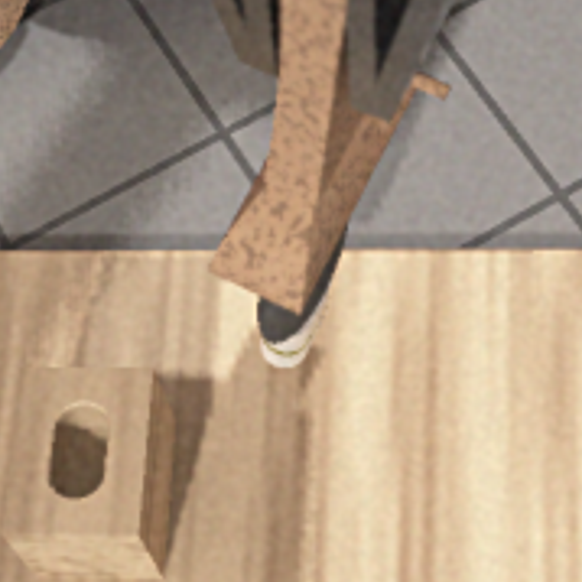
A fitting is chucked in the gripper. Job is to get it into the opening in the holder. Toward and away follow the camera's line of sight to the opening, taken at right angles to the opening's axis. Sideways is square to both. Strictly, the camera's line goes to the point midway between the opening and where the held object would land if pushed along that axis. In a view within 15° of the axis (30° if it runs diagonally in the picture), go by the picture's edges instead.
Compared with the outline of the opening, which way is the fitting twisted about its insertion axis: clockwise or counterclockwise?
It's twisted clockwise.
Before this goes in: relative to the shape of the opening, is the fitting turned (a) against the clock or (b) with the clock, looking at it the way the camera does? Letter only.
b
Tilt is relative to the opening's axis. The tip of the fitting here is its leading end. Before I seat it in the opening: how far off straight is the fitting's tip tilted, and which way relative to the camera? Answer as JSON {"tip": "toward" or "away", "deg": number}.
{"tip": "away", "deg": 8}
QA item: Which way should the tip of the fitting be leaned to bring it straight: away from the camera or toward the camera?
The tip should be leaned 8° toward the camera.
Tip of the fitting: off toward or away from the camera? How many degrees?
Away, 8°
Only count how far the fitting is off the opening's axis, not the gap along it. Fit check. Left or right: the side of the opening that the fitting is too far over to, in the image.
Right
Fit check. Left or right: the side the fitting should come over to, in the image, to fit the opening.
Left
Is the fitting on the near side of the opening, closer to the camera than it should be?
No
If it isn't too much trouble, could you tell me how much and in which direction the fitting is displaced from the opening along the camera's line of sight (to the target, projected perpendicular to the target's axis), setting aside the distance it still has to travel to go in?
3.7 mm away from the camera
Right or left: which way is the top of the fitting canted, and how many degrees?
Right, 7 degrees
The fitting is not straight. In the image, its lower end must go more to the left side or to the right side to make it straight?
right
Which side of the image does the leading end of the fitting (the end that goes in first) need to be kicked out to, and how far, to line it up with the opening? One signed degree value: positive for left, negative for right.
-7°
